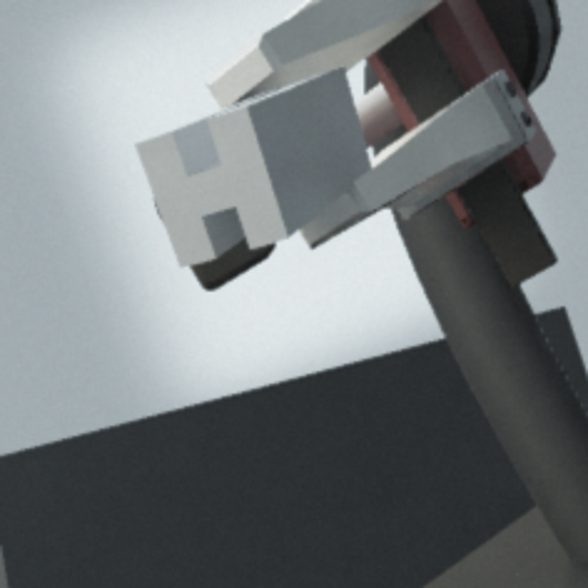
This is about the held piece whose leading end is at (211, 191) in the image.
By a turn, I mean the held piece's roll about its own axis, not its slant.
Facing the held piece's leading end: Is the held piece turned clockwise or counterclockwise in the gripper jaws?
clockwise
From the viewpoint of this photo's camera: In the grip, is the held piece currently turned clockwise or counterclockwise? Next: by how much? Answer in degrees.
17 degrees clockwise
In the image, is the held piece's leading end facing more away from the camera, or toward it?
toward
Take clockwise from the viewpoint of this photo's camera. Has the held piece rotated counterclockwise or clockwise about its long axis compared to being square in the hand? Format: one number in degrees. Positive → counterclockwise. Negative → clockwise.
-17
